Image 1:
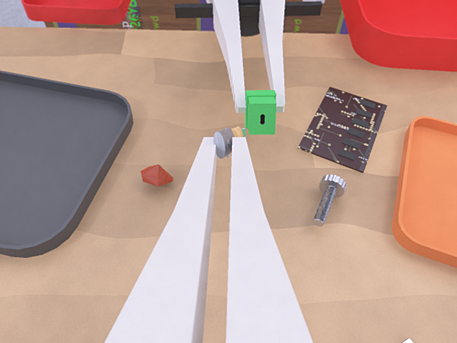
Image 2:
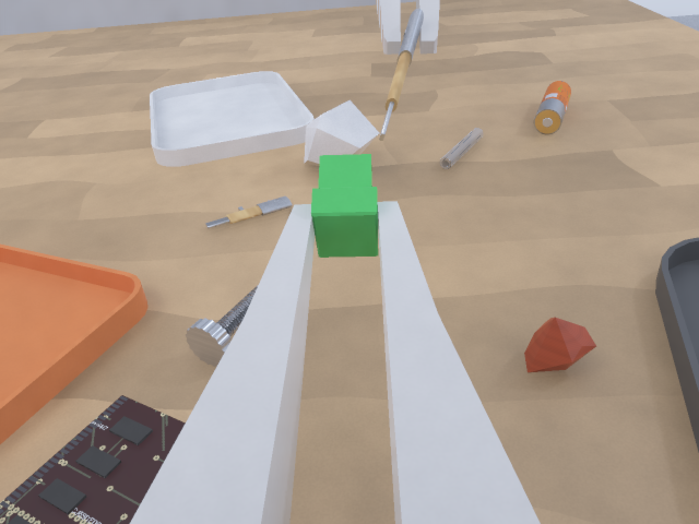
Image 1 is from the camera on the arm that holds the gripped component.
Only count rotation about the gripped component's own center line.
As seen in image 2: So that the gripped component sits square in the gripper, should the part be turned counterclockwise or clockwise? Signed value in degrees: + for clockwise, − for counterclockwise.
-9.6
